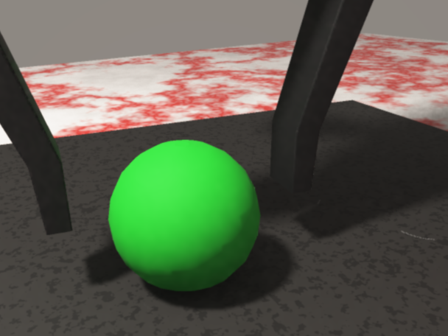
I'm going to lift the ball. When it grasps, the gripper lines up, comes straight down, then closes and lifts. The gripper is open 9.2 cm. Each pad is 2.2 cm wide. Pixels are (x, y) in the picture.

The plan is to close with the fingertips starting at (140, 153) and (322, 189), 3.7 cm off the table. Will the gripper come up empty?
Yes
